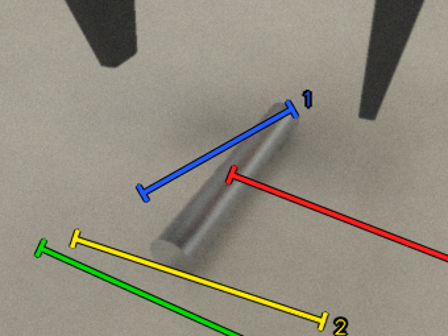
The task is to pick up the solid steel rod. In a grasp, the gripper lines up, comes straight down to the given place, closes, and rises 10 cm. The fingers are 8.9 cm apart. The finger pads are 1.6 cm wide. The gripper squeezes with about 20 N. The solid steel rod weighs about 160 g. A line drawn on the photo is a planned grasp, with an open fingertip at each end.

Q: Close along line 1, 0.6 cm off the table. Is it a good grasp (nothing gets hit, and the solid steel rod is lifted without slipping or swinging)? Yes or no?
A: No
